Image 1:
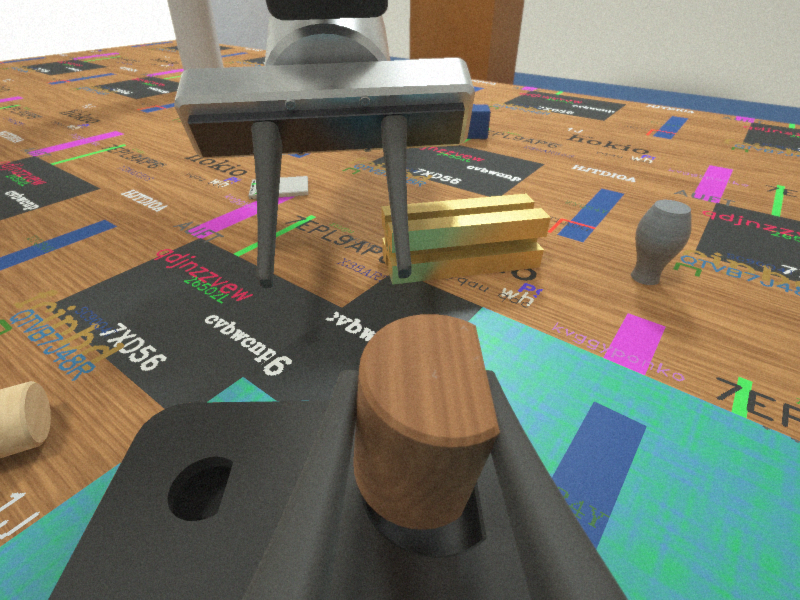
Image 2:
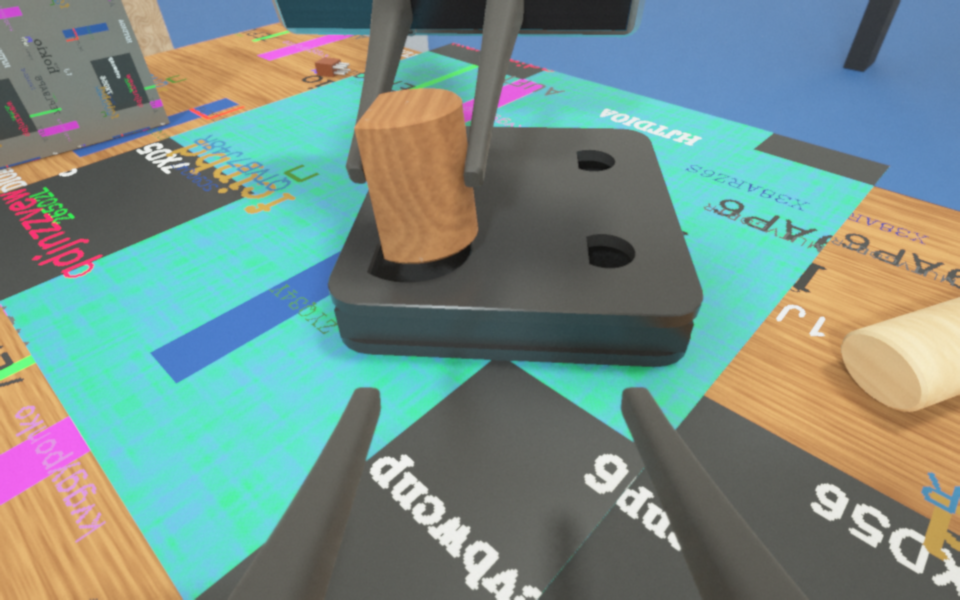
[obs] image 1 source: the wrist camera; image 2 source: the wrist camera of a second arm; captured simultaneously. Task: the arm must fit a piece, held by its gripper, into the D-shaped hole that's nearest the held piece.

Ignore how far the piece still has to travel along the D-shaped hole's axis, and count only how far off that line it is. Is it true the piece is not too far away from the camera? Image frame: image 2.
Yes

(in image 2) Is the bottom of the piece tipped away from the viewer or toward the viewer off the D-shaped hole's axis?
toward

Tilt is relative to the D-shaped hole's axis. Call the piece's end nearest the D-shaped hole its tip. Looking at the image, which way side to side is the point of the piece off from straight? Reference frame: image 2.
Right

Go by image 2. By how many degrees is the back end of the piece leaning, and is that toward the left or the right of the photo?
4°, toward the left.
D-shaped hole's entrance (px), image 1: (432, 482)
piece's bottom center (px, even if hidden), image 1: (417, 464)
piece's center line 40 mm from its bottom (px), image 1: (441, 372)
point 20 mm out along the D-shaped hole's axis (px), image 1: (435, 436)
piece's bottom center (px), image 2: (424, 237)
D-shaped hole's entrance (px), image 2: (414, 244)
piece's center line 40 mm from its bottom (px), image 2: (400, 109)
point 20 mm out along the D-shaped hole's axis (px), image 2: (407, 190)
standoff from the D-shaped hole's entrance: 4.6 mm
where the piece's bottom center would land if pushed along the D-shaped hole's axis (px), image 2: (425, 249)
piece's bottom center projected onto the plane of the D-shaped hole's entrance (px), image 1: (416, 474)
